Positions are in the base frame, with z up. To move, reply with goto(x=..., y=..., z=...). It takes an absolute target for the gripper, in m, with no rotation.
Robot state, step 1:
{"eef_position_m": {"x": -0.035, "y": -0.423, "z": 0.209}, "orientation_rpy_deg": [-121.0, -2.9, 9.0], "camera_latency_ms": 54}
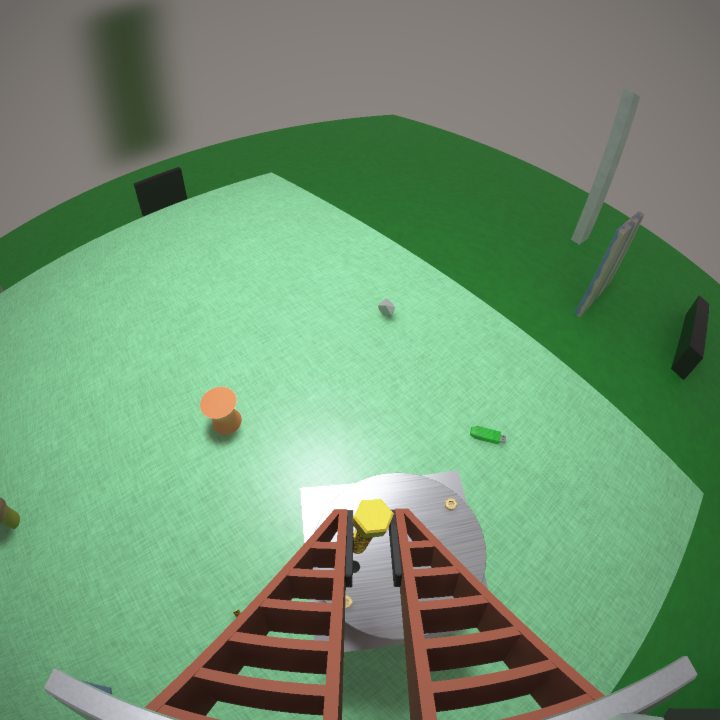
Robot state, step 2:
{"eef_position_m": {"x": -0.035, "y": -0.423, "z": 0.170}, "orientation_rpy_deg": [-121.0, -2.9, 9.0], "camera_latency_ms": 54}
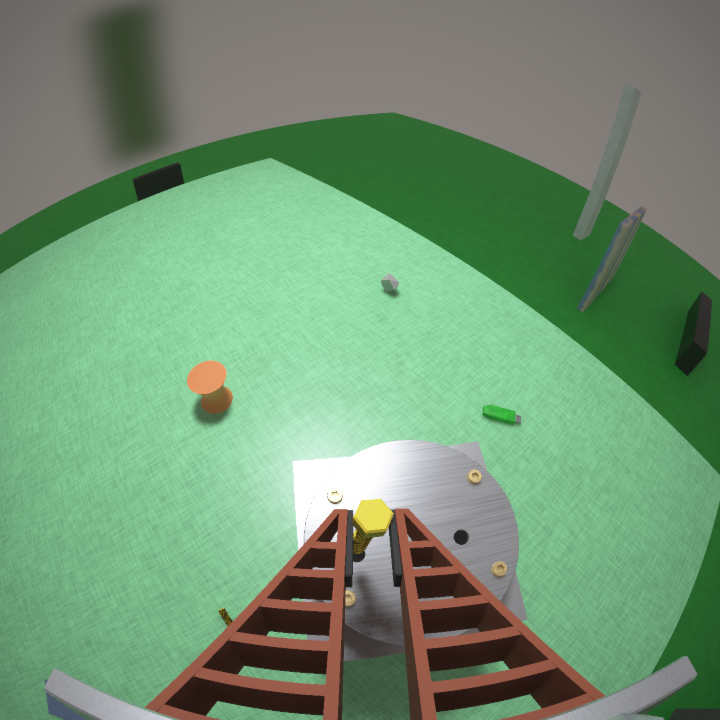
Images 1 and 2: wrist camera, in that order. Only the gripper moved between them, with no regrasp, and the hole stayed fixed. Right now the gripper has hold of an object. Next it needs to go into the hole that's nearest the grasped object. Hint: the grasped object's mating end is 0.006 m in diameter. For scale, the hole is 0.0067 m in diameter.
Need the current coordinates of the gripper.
{"x": -0.035, "y": -0.423, "z": 0.170}

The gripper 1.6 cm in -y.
goto(x=-0.035, y=-0.439, z=0.170)
